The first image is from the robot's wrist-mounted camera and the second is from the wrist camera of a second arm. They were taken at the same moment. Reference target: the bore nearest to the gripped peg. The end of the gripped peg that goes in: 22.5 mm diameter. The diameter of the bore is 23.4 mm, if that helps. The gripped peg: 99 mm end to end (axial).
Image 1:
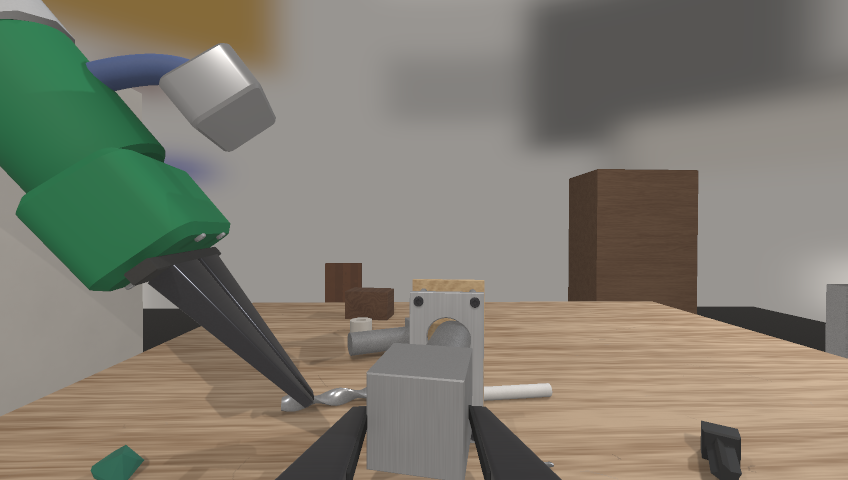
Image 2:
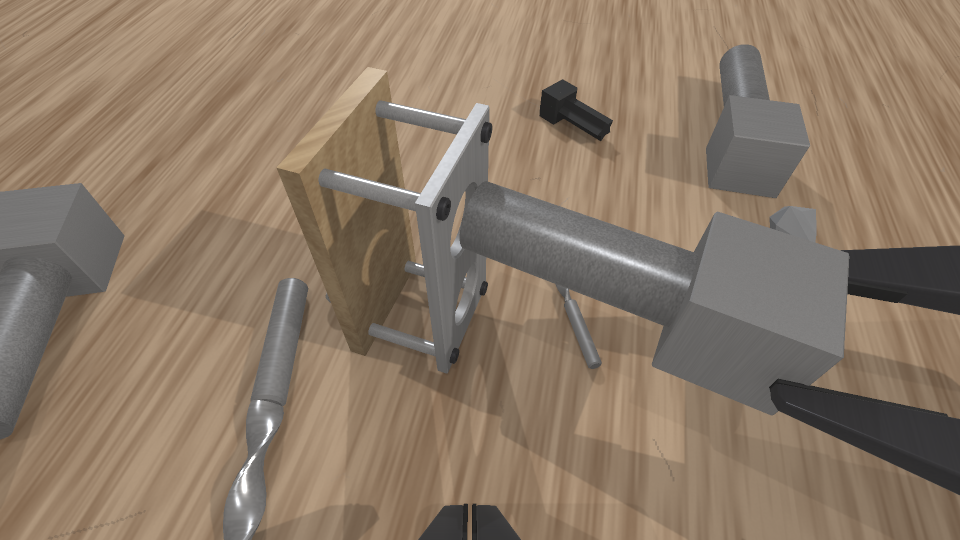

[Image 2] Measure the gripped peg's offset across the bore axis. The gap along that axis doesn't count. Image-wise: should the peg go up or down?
Down

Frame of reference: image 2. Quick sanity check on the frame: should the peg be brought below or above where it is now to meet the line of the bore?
Below

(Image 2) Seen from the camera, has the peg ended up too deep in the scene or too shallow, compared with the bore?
Too deep

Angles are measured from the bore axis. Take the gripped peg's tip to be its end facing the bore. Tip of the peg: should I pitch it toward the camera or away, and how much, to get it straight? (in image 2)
Toward, 4°

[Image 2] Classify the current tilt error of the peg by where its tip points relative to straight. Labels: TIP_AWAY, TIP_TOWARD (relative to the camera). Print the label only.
TIP_AWAY

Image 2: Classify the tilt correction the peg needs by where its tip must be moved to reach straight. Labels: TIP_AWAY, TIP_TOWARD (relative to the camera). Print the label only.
TIP_TOWARD

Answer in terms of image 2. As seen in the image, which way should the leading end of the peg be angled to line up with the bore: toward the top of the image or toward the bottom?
bottom

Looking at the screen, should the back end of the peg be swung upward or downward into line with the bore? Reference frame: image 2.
upward

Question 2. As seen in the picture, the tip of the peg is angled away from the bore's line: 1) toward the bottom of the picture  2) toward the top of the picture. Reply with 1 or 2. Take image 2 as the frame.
2
